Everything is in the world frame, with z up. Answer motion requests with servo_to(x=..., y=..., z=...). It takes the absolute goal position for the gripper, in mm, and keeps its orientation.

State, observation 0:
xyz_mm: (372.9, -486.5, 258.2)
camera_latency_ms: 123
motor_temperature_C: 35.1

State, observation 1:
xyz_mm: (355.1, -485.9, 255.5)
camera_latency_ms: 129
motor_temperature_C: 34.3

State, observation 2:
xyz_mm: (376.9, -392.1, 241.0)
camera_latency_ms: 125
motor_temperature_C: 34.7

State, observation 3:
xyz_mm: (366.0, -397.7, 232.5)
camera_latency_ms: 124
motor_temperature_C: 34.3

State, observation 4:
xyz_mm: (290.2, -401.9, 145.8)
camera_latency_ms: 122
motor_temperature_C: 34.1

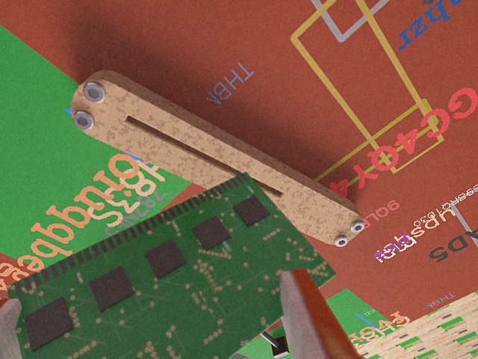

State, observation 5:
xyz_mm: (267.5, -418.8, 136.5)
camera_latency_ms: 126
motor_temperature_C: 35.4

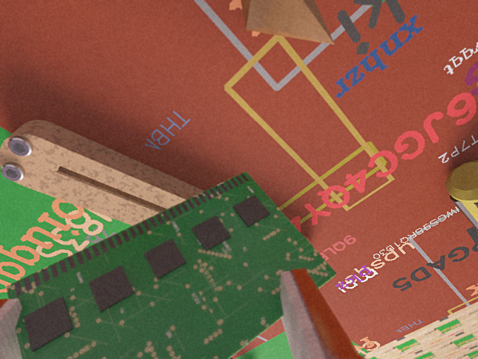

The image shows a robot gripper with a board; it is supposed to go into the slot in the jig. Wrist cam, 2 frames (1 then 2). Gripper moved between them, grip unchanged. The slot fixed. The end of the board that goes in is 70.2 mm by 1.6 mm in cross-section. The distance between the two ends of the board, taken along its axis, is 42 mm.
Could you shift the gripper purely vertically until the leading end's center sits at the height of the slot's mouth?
servo_to(x=267.5, y=-418.8, z=108.9)
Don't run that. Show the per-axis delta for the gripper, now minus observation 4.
(-22.7, -16.9, -9.3)
